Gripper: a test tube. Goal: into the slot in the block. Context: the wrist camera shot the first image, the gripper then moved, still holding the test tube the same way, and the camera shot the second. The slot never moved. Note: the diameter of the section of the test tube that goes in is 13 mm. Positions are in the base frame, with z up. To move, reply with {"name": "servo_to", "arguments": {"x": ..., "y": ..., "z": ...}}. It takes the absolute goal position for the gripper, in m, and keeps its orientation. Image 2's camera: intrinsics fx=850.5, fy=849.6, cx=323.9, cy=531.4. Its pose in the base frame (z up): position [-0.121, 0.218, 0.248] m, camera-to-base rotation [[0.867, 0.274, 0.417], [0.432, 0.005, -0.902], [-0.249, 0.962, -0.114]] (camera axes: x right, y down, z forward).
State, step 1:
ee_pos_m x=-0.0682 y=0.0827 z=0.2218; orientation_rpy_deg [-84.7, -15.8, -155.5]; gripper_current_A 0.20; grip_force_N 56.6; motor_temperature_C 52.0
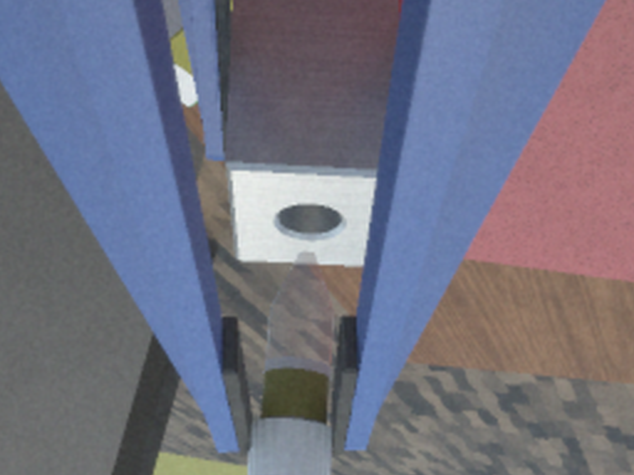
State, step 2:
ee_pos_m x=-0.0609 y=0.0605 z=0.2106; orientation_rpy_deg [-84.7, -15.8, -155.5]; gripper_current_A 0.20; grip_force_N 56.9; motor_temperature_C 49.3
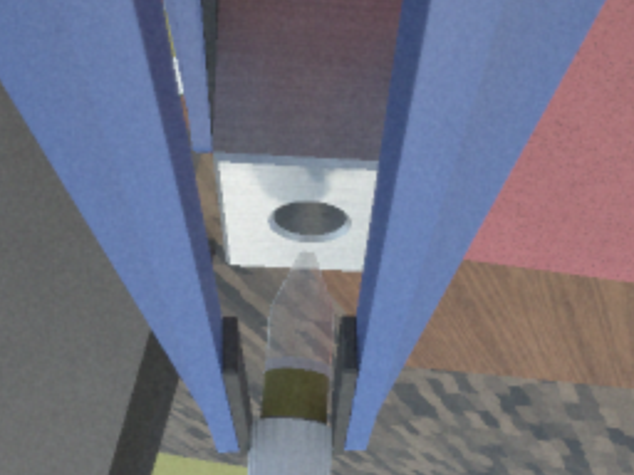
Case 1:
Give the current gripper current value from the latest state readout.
0.20 A

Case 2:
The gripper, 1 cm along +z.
{"name": "servo_to", "arguments": {"x": -0.0609, "y": 0.0605, "z": 0.2206}}

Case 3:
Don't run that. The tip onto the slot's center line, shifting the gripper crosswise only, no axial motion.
{"name": "servo_to", "arguments": {"x": -0.0591, "y": 0.0574, "z": 0.2106}}

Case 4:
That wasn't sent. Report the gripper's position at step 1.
x=-0.0682 y=0.0827 z=0.2218
